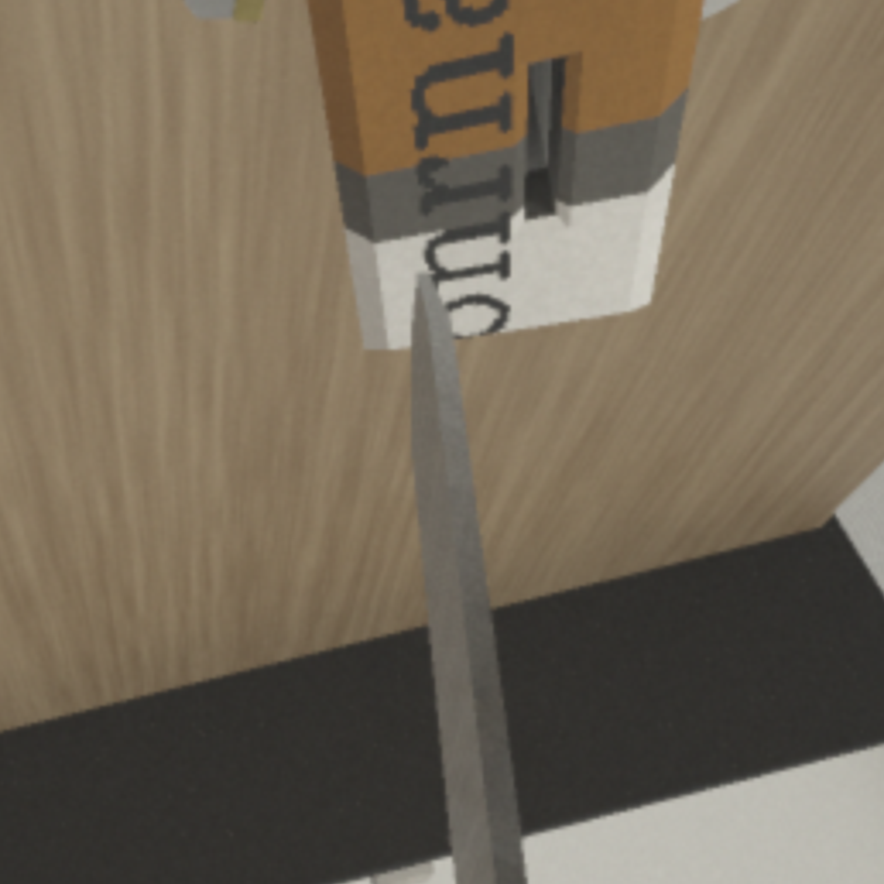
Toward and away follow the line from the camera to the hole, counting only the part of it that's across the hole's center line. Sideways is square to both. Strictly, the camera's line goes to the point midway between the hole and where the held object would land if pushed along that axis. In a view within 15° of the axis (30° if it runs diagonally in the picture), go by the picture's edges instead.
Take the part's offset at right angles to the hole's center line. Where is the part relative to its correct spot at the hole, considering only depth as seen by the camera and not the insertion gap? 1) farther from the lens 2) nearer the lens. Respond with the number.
1
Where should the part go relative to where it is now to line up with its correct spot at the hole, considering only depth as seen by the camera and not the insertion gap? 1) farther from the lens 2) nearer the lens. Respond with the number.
2
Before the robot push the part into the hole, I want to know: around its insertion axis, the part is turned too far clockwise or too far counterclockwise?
Too far clockwise
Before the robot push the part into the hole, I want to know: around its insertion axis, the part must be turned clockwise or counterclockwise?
Counterclockwise
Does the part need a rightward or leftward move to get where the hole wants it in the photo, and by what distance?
Rightward, 9.1 mm
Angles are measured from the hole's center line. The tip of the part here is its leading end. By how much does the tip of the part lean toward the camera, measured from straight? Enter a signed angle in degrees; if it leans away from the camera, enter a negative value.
-6°
